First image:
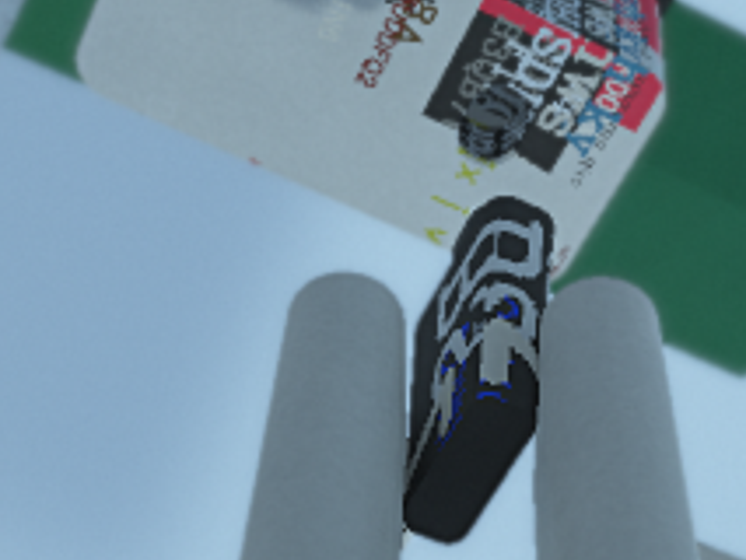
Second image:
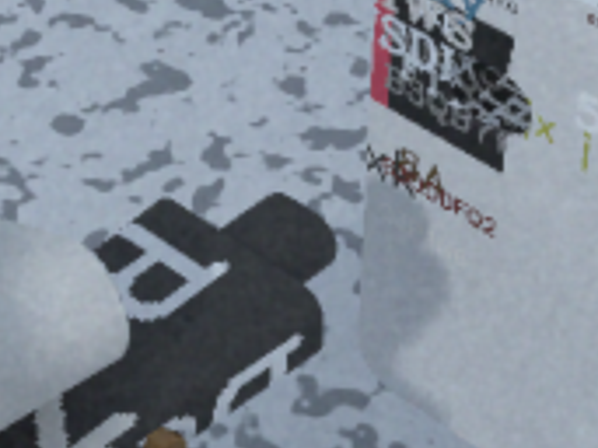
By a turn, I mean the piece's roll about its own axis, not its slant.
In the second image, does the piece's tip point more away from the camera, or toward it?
away
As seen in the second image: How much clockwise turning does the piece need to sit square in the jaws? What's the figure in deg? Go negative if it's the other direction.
-25
